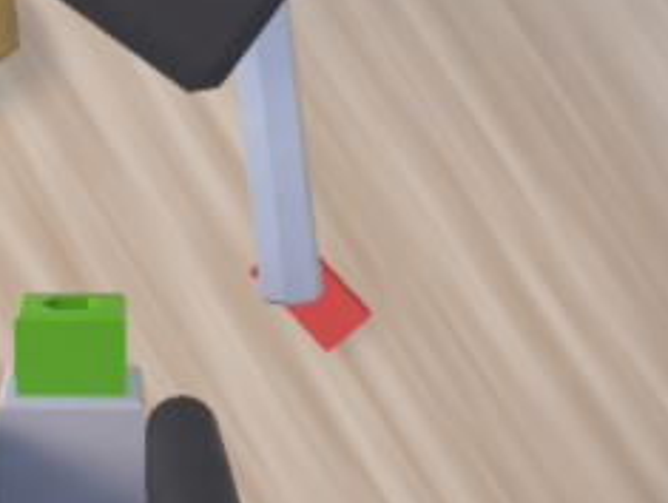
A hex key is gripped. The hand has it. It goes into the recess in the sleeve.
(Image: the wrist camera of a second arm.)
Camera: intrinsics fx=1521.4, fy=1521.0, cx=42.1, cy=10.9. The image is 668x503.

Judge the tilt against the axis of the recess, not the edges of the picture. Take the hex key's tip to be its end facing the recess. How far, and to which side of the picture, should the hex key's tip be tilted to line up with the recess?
6° to the left
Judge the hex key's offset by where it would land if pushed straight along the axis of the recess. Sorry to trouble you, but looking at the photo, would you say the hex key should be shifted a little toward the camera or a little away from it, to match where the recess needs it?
away
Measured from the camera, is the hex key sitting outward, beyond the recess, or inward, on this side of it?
Inward
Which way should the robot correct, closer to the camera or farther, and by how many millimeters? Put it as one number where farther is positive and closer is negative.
+15 mm
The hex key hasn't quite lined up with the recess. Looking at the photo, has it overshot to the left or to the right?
It has overshot to the right.
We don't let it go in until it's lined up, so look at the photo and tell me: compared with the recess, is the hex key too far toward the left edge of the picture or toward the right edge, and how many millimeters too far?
Toward the right edge, 18 mm
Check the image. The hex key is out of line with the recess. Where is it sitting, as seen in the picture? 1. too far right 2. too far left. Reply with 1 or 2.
1
